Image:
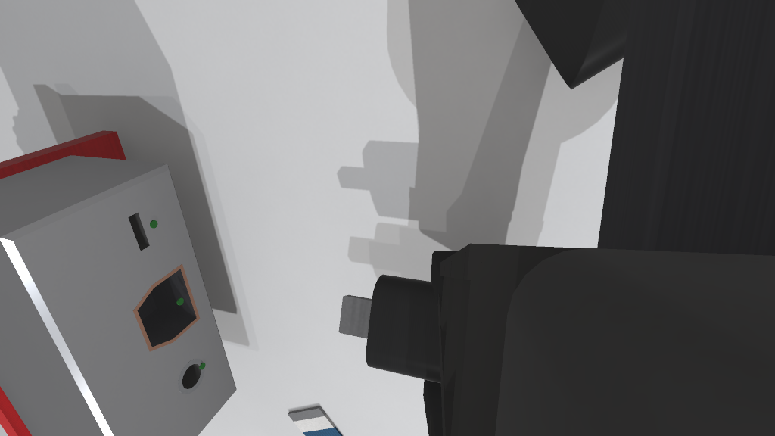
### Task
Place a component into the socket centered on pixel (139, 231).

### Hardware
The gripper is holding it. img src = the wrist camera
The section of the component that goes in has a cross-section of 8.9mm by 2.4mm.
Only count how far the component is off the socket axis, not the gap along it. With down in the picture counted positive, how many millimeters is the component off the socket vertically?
10.2 mm
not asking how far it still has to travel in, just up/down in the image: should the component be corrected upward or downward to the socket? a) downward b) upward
b
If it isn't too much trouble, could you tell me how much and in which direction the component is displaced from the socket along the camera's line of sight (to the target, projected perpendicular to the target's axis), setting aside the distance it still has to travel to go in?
20.5 mm away from the camera
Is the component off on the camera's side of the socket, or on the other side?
the other side
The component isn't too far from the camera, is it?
Yes, it is.
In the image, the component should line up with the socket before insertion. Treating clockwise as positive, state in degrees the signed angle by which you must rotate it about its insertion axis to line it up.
-31°
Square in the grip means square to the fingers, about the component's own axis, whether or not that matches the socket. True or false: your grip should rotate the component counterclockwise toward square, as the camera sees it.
True
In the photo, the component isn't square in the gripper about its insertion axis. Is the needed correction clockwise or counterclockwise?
Counterclockwise
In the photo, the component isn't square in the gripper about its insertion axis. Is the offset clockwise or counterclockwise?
Clockwise
